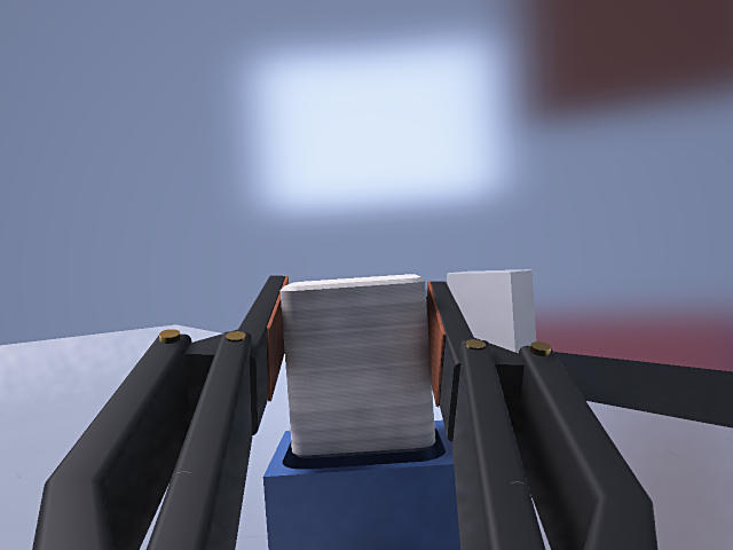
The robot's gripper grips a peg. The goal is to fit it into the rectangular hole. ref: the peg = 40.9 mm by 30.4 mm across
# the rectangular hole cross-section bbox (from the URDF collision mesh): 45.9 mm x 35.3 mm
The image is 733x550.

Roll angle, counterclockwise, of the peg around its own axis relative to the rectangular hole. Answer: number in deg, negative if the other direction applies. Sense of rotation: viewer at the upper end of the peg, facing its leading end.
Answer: 0

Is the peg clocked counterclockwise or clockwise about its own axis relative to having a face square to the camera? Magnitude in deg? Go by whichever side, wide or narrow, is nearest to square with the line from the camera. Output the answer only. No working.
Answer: 2 degrees clockwise

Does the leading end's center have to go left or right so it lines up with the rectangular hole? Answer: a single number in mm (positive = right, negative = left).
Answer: 0

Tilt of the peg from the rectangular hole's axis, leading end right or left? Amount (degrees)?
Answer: 0 degrees

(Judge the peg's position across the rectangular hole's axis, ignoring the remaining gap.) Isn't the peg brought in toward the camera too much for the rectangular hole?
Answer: No

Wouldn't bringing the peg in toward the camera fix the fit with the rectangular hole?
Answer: Yes

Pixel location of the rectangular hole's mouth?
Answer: [364, 445]

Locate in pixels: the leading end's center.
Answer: [364, 439]

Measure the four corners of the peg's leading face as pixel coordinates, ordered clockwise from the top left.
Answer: [305, 429], [424, 421], [433, 449], [294, 459]

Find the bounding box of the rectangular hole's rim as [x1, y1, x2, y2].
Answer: [278, 423, 449, 471]

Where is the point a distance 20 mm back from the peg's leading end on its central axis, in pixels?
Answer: [359, 373]

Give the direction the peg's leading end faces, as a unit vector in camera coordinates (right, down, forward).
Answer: [0.07, 1.00, 0.04]

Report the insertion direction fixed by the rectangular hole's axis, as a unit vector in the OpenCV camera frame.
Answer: [0.07, 1.00, 0.03]

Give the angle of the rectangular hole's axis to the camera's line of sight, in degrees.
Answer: 73

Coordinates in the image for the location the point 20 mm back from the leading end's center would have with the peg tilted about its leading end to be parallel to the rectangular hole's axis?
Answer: [359, 372]

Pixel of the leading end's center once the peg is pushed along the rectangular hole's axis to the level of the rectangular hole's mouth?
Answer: [364, 442]

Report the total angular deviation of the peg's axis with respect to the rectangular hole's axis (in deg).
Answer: 0
